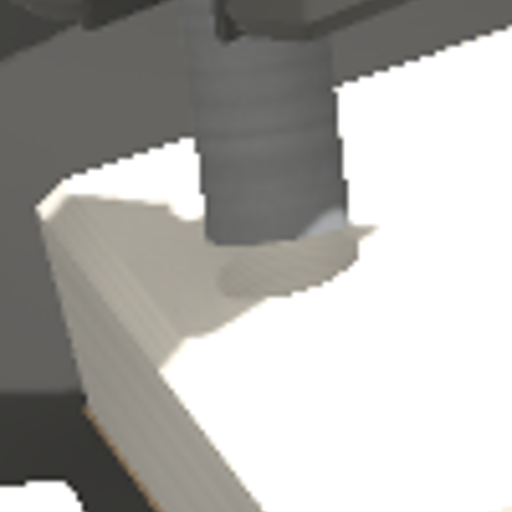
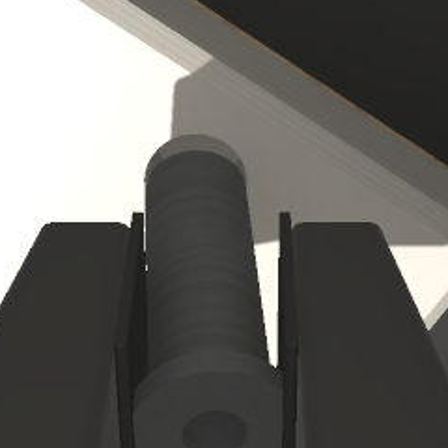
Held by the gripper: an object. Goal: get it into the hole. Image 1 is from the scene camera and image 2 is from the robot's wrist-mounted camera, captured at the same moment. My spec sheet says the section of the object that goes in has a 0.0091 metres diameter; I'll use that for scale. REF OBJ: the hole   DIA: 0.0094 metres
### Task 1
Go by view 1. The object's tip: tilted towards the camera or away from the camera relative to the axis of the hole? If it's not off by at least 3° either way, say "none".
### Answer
Towards

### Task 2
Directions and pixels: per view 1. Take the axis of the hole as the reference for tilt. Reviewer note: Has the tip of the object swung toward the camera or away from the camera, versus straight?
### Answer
The tip has swung 14° toward the camera.

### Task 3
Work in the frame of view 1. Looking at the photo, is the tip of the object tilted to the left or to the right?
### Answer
To the left.

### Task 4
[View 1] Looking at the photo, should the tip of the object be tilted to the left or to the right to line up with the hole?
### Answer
To the right.
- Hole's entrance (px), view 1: [288, 266]
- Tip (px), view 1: [279, 231]
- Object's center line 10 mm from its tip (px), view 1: [260, 71]
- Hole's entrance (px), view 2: [195, 182]
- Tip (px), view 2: [195, 192]
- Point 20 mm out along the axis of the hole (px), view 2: [186, 276]
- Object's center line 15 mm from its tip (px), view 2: [204, 304]
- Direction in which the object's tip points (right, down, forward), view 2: [-0.08, -0.57, 0.81]
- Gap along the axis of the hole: 2 mm
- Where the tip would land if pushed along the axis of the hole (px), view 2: [196, 182]
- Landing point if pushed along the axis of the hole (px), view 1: [288, 266]
